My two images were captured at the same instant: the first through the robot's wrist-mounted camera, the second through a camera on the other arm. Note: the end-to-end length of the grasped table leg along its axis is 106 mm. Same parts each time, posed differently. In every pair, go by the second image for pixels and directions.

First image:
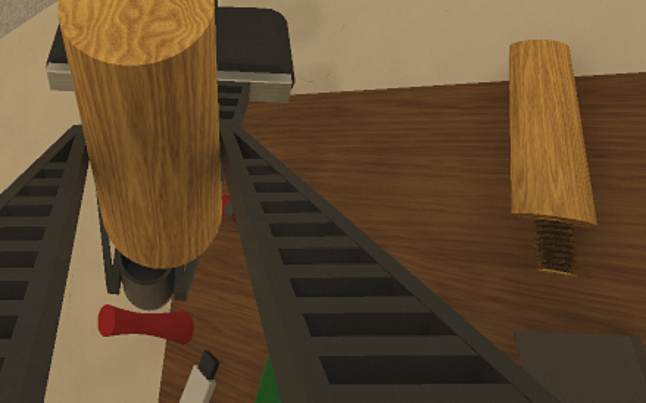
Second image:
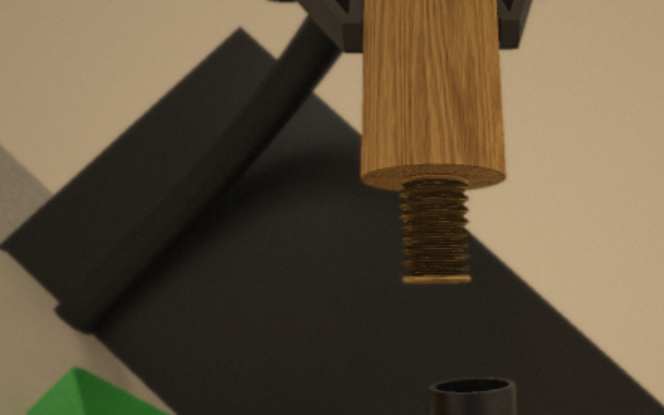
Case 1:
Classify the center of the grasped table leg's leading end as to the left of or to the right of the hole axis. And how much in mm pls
7 mm left

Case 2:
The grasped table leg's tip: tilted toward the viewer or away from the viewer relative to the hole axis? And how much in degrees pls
2° toward

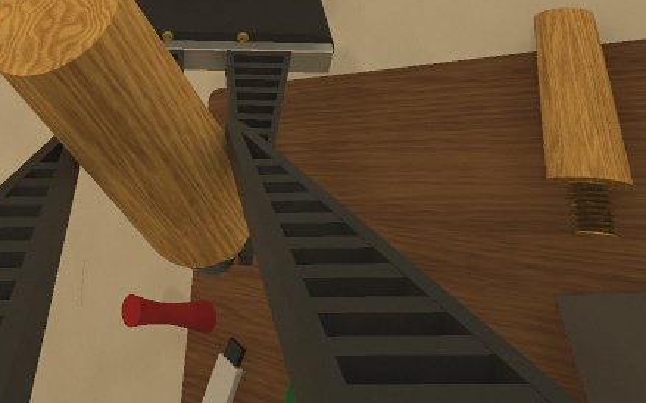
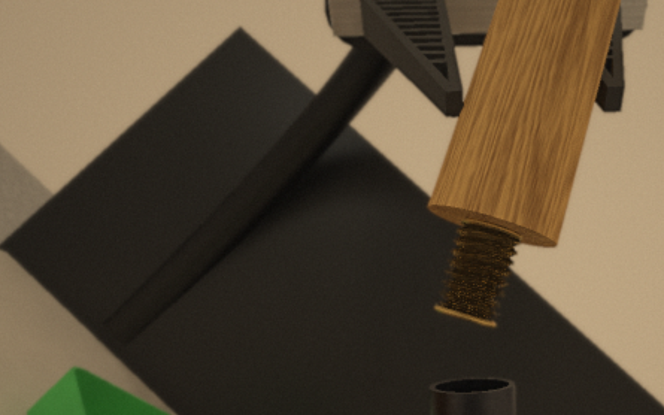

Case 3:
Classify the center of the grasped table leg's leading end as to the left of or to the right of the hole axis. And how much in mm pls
1 mm left

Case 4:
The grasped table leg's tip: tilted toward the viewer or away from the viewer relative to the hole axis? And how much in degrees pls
3° toward

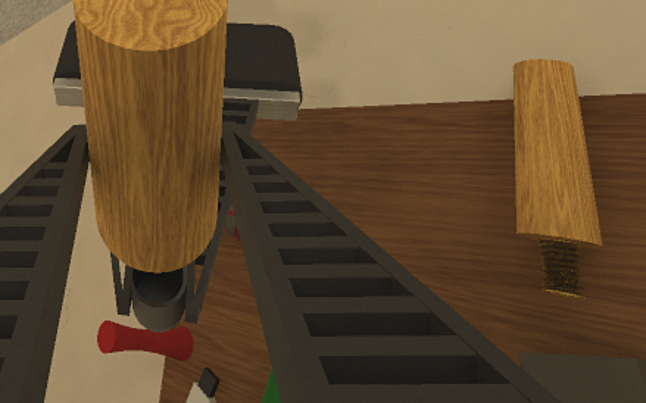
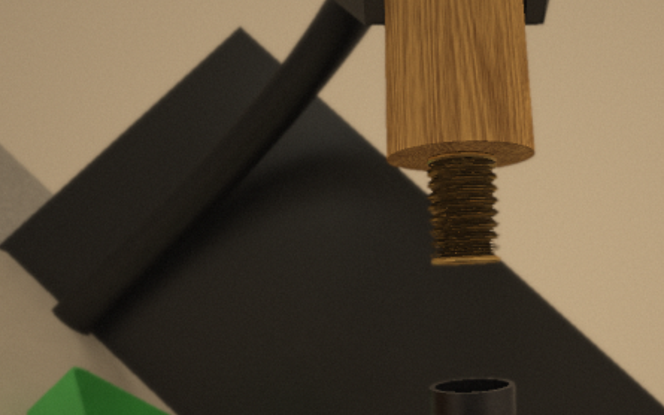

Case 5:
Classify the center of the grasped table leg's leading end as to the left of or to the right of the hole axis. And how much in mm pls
0 mm

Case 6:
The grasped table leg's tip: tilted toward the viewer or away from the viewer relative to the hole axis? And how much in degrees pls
0°

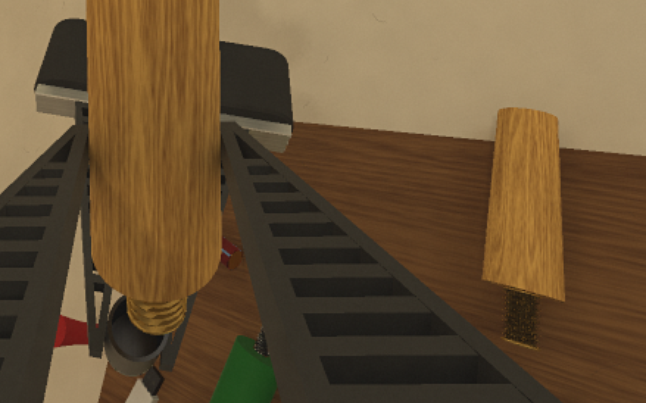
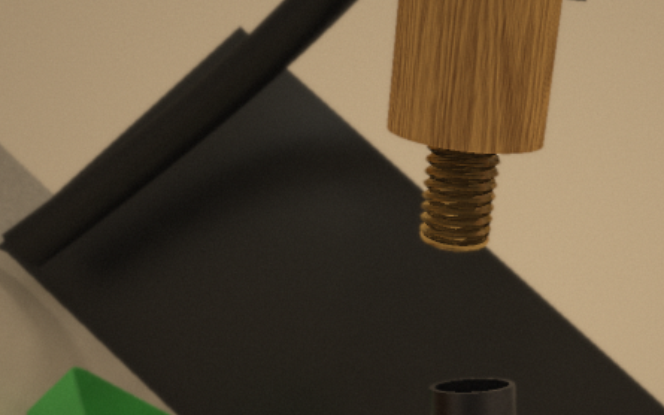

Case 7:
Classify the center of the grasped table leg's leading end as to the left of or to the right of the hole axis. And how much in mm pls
2 mm left

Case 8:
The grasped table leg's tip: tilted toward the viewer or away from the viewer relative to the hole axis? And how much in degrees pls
24° away

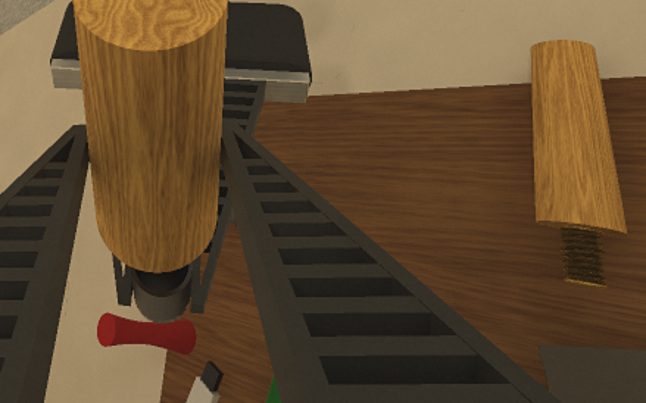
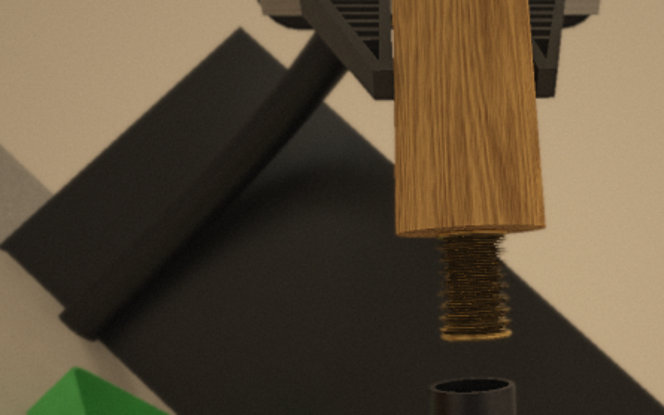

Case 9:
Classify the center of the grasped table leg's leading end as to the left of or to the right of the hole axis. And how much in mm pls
1 mm right

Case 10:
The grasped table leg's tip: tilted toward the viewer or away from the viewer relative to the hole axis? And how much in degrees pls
0°
